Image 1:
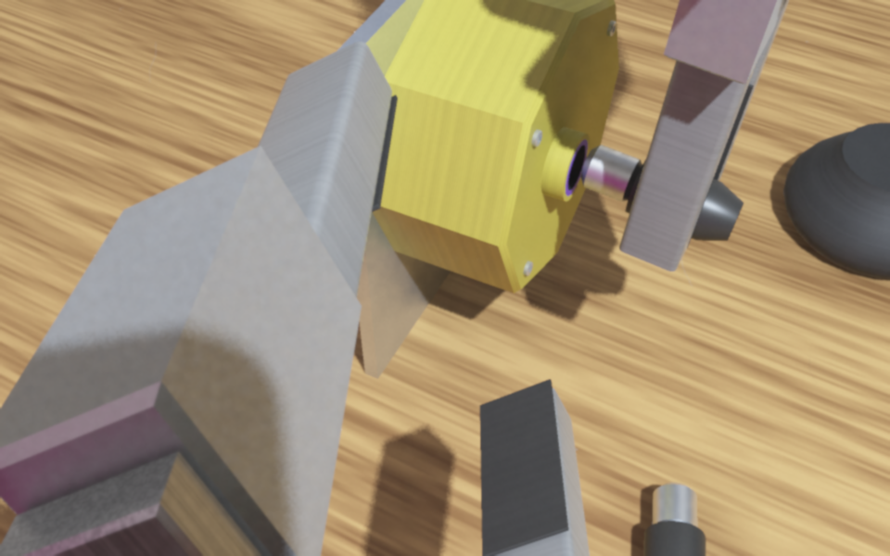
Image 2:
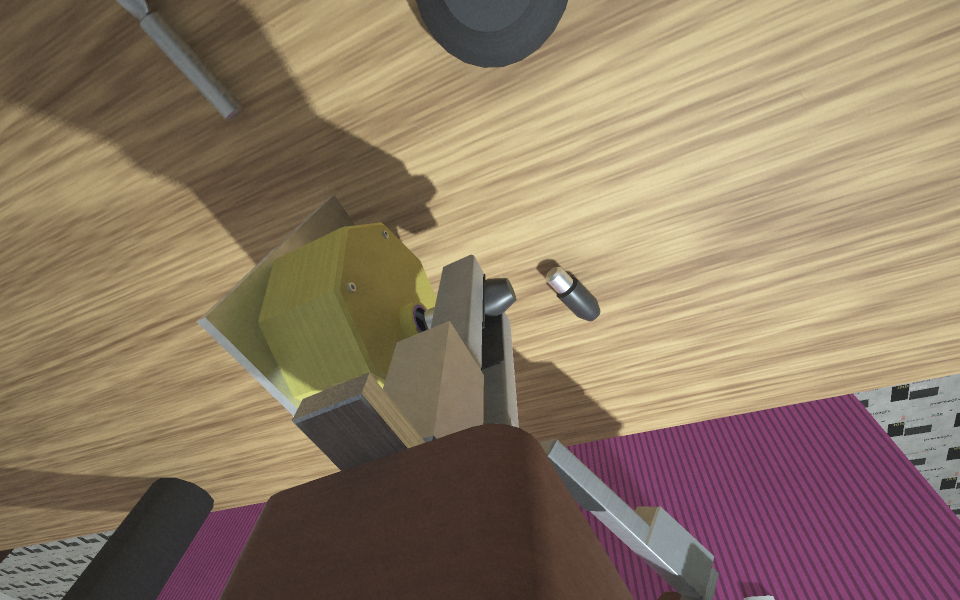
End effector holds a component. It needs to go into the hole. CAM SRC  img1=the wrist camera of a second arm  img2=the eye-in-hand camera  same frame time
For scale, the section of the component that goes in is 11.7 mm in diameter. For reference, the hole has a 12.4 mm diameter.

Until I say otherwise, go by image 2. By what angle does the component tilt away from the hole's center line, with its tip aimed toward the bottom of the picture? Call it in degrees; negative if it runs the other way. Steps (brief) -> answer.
Tip at [427, 323]
30 mm back along its center line: [489, 298]
If it were straight, that would be at [489, 301]
The difference has a component of 3.0 px toward the top of the picture
At about 2.4 px/mm, that's 3.0 / 2.4 = 1.2 mm
Its back end leans asin(1.2 / 30) = 2° that way, so its tip points toward the bottom of the picture
Final answer: +2
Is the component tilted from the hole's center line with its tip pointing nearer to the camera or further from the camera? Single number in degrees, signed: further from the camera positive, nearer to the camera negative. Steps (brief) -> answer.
Tip at [427, 323]
30 mm back along its center line: [489, 298]
If it were straight, that would be at [489, 301]
The difference has a component of 1.9 px further from the camera
At about 0.72 px/mm, that's 1.9 / 0.72 = 2.6 mm
Its back end leans asin(2.6 / 30) = 5° that way, so its tip points nearer to the camera
Final answer: -5
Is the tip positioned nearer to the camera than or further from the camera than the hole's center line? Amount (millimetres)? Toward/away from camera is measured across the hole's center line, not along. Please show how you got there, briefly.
Image 2: tip at [427, 323], hole at [422, 320]
Image 1: tip at [587, 163], hole at [576, 167]
Let g be the gap along the axis, d the offset away from image 2's camera, and s the offset downward in image 2
s ≈ 2.1 mm
In image 2 it looks 1.5 mm out along the axis: 0.89 g + 0.45 d = 1.5
In image 1 it looks -1.8 mm across the axis (down is positive): 0.98 d + 0.21 s = -1.8
Solving: g = 2.8 mm, d = -2.3 mm
Final answer: nearer, 2.3 mm
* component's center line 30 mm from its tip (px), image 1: [697, 206]
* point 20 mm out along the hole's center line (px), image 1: [650, 190]
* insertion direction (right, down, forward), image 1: [-0.90, -0.32, 0.31]
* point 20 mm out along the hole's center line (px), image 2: [462, 306]
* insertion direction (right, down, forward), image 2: [-0.89, 0.32, 0.32]
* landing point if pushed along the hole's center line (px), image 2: [422, 325]
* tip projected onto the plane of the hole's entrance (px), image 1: [576, 160]
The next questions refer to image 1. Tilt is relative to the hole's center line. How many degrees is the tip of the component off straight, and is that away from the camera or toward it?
3°, toward the camera
